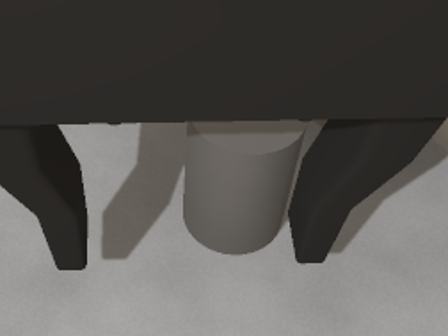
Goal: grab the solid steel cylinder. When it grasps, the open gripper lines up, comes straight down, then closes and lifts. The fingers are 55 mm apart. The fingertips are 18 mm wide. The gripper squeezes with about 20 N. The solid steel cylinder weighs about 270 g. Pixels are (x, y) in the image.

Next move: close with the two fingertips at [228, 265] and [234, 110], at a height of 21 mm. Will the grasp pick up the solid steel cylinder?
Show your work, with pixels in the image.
Way in: clear.
The fingers overlap it by 25 mm from their tips.
Width at the pads: 31 mm
Once gripped, the pads press on it head-on.
Weight: about 270 g
Center of mass: [239, 165], 2 mm horizontally from the middle of where it's gripped
The pads can hold that.
Answer: Yes
